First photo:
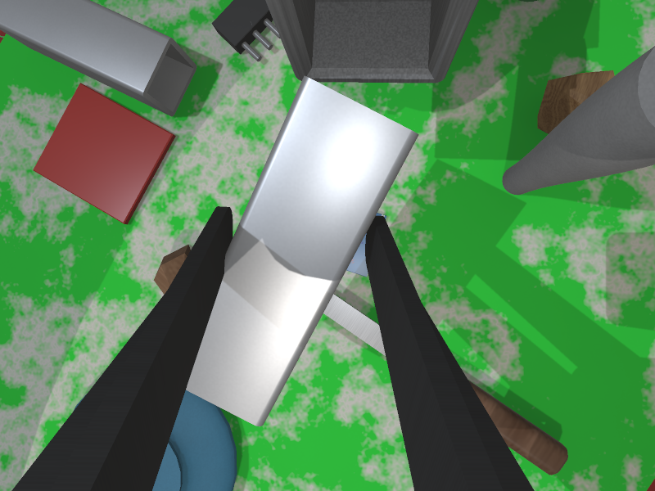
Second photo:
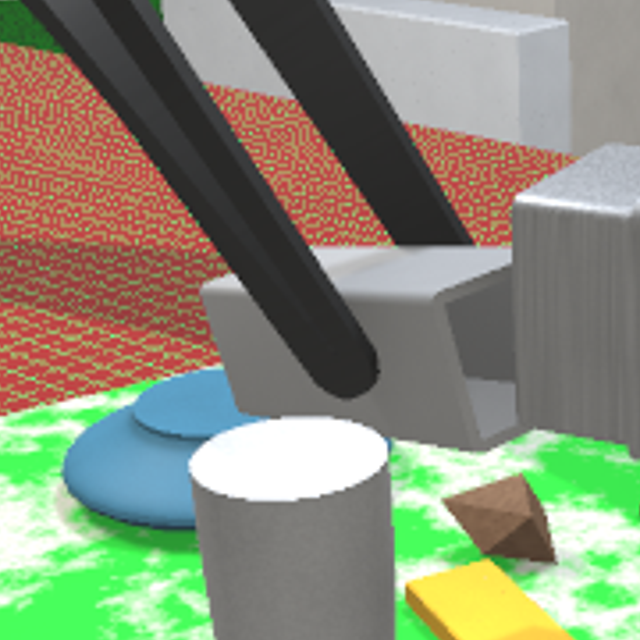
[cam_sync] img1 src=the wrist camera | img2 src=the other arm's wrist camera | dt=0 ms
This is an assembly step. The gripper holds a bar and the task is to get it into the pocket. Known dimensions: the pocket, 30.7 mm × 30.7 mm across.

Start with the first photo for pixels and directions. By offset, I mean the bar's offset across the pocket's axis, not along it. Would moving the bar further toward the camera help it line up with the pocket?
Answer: Yes
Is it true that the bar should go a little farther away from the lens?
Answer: No
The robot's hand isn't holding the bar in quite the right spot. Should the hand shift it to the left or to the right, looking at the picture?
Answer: It should shift it to the right.
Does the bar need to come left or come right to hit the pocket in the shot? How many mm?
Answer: Right, 1 mm
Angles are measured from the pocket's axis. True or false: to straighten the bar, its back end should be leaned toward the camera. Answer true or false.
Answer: true
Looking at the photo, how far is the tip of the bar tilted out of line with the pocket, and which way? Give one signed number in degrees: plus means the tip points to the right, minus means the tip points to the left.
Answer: 24.6°
